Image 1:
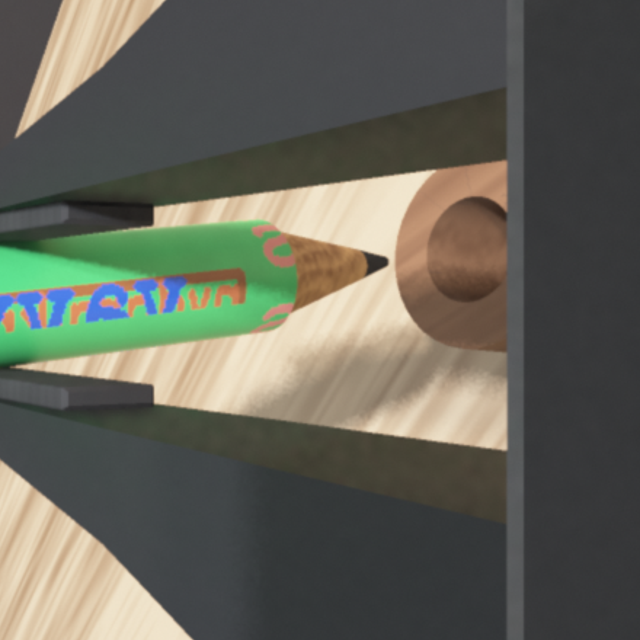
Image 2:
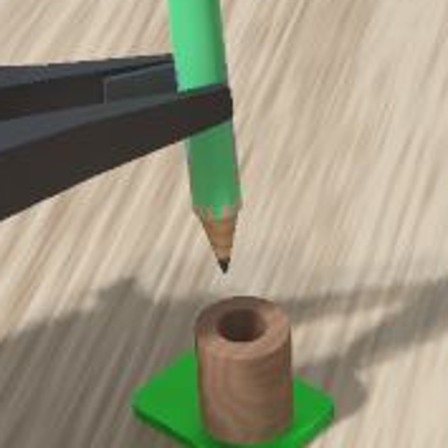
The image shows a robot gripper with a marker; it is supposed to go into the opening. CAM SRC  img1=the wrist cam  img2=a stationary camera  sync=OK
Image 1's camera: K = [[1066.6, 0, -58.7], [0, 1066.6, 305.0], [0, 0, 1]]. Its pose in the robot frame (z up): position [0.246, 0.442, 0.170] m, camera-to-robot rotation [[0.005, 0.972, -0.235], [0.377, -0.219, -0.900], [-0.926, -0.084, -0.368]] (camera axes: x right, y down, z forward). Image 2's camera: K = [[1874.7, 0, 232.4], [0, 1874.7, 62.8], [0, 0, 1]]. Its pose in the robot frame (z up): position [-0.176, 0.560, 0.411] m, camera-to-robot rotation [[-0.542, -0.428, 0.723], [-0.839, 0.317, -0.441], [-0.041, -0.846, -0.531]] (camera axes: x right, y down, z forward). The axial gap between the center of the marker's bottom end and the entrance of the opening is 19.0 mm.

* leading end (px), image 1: [385, 261]
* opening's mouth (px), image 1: [468, 249]
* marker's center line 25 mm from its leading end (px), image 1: [237, 278]
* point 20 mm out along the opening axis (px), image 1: [364, 234]
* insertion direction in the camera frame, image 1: [0.93, 0.08, 0.37]
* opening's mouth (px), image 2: [242, 326]
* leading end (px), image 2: [225, 272]
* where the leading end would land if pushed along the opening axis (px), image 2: [227, 321]
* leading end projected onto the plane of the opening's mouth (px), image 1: [486, 274]
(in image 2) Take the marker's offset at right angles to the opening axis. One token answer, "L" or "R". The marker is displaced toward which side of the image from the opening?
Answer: L
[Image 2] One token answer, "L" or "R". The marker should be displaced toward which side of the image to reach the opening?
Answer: R
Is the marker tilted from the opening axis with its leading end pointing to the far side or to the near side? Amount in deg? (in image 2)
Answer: near side, 10.1 degrees
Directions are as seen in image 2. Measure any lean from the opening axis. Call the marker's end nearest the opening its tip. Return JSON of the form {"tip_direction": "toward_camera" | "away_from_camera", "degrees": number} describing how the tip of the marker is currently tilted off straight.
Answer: {"tip_direction": "toward_camera", "degrees": 10.1}
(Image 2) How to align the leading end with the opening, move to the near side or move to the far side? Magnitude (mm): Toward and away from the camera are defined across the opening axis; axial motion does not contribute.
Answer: near side, 2.6 mm
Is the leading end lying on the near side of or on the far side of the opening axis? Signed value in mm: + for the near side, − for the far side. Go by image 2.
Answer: -2.6
